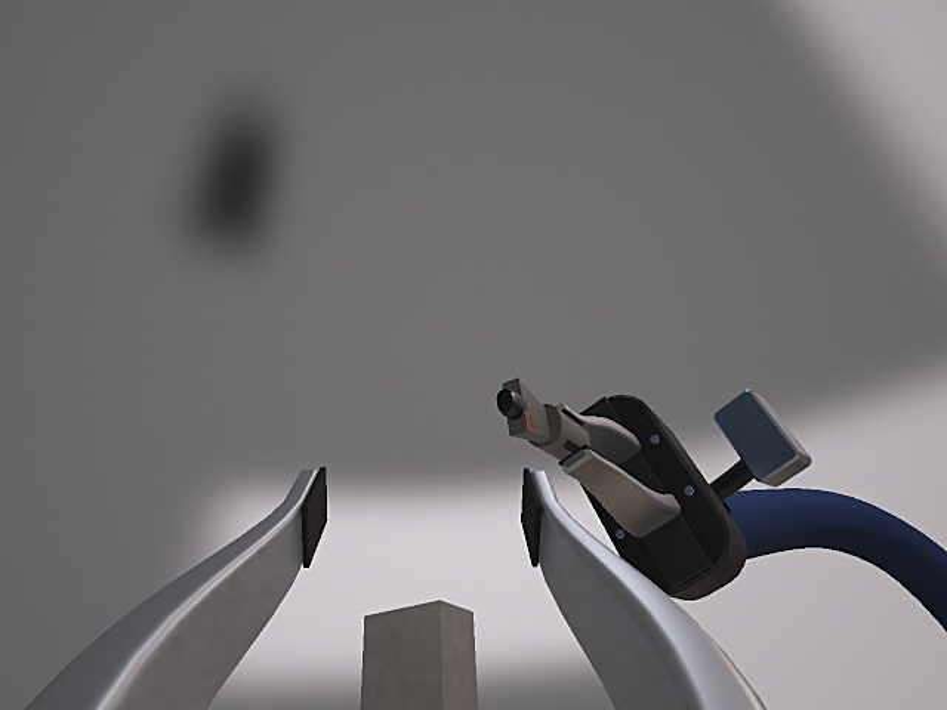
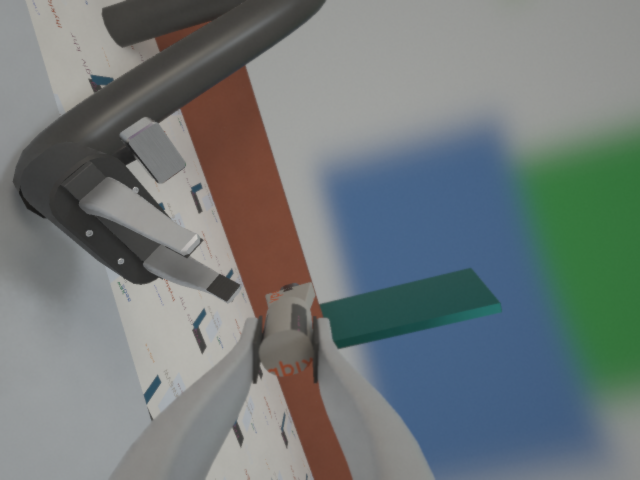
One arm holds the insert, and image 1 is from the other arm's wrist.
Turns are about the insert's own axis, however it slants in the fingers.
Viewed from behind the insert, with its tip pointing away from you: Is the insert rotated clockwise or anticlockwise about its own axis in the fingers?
Anticlockwise

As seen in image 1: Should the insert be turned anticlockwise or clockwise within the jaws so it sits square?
Anticlockwise

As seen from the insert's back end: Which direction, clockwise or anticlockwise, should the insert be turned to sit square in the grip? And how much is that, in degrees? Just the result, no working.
Clockwise, 17°

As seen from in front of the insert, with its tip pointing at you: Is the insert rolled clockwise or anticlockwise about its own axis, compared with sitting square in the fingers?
Clockwise
